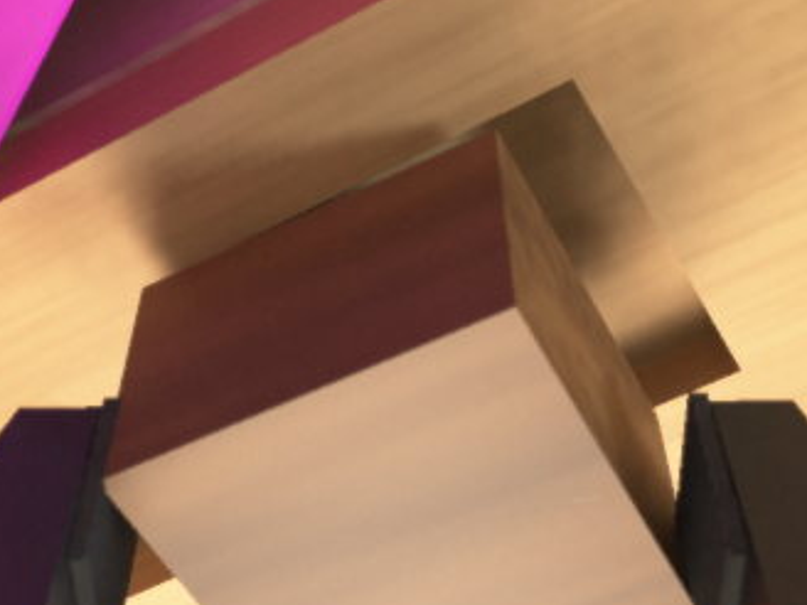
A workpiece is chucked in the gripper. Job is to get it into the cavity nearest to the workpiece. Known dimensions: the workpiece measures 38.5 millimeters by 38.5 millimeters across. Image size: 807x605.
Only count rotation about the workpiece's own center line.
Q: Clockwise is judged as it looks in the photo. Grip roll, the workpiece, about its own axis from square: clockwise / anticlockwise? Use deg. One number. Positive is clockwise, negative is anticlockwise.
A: -27
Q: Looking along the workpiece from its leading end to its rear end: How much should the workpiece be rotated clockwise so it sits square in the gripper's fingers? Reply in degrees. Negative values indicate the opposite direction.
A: -27
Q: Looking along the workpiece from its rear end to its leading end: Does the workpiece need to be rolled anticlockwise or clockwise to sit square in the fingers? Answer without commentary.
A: Clockwise
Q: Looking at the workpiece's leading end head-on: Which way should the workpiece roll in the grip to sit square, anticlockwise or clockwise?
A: Anticlockwise
